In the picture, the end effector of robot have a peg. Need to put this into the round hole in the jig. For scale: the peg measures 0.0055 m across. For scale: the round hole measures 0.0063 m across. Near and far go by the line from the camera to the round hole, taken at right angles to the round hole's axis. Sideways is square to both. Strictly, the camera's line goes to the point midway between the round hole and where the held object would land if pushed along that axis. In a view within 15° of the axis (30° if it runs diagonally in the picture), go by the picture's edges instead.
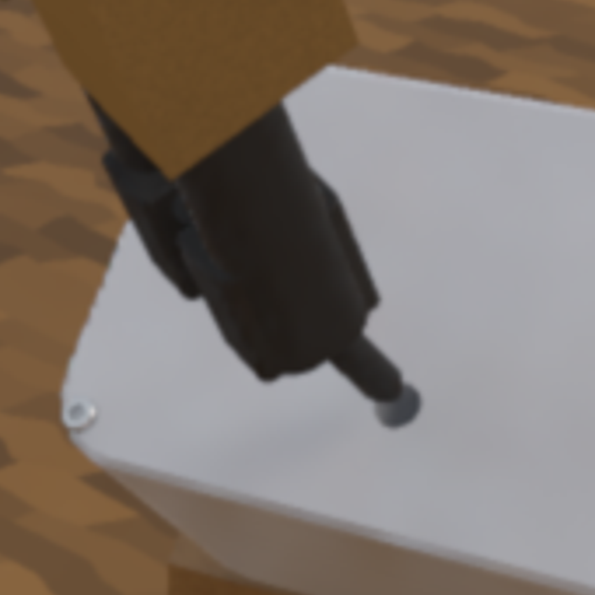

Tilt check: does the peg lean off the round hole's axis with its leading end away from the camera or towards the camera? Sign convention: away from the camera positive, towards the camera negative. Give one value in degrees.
0
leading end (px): (391, 391)
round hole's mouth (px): (397, 405)
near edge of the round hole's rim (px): (413, 420)
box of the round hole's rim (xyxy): [373, 382, 421, 428]
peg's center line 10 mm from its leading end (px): (361, 362)
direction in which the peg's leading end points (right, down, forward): [0.58, 0.39, 0.72]
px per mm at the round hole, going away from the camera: 7.0
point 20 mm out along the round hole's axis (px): (335, 345)
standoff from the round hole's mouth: 2.9 mm
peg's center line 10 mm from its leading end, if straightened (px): (361, 362)
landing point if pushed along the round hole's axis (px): (400, 400)
